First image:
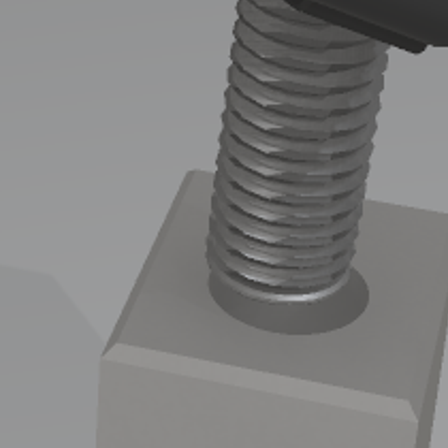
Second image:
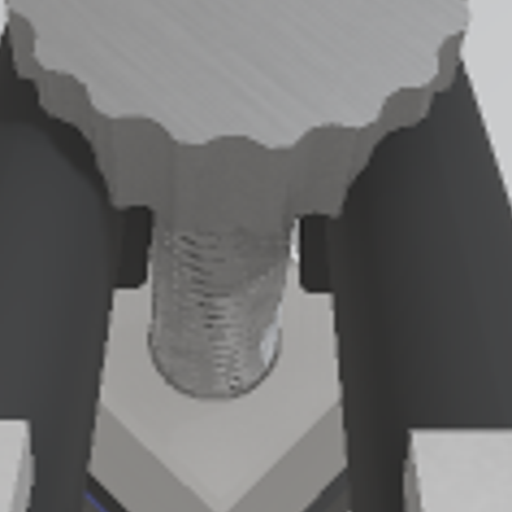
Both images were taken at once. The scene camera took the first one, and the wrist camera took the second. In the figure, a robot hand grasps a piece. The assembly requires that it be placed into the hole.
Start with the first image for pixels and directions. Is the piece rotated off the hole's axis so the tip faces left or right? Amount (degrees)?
Left, 2 deg
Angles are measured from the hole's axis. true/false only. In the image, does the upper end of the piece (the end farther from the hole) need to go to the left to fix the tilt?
true
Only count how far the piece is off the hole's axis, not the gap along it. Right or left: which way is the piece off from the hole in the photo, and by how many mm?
Left, 1 mm
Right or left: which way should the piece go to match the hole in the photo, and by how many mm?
Right, 1 mm
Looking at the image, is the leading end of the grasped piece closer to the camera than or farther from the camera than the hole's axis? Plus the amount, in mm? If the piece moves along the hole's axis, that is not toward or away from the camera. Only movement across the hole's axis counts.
Closer, 1 mm
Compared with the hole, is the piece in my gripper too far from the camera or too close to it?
It's too close to the camera.
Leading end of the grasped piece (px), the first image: x=277, y=265
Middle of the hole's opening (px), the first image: x=288, y=287
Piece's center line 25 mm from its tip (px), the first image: x=307, y=60
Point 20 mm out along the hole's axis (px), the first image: x=304, y=127
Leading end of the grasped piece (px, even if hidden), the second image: x=214, y=341
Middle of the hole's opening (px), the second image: x=214, y=339
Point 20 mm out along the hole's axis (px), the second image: x=215, y=271
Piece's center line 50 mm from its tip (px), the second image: x=229, y=115
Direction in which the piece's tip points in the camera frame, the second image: [-0.03, 0.63, 0.77]
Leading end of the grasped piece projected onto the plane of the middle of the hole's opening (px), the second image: x=213, y=351
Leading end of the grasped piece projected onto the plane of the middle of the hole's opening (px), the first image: x=274, y=291
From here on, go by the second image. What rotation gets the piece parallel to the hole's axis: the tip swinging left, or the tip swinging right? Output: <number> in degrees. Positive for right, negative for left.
1
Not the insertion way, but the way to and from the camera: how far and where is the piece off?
2 mm too close to the camera
